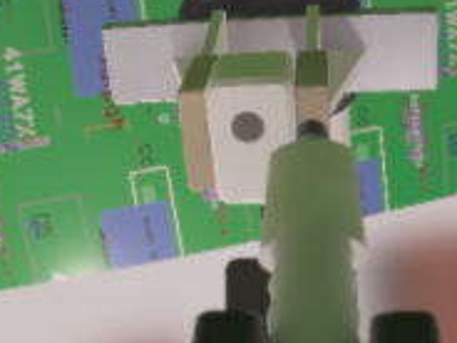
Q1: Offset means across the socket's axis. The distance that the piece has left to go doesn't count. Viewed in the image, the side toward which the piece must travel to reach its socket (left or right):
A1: Left

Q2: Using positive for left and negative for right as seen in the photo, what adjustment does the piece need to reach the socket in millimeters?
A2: +12.4 mm

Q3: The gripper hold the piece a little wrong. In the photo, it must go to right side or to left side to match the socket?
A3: Left side

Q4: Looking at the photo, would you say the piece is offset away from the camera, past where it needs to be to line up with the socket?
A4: No
